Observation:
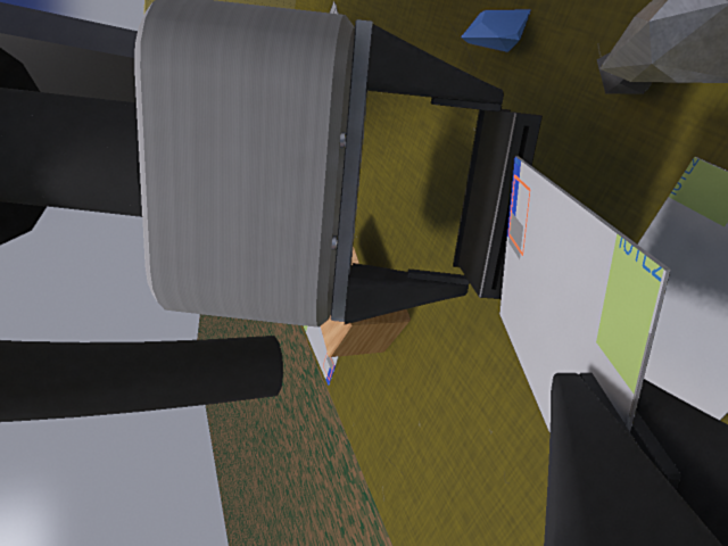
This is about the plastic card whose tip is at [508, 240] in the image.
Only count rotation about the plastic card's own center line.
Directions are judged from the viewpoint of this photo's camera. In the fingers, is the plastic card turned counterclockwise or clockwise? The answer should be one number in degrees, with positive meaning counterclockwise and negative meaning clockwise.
0
